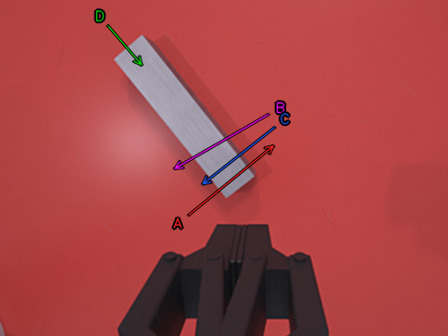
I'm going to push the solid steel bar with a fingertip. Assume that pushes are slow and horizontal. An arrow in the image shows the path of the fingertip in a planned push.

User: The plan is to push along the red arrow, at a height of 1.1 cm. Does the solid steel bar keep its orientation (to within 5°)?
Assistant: No
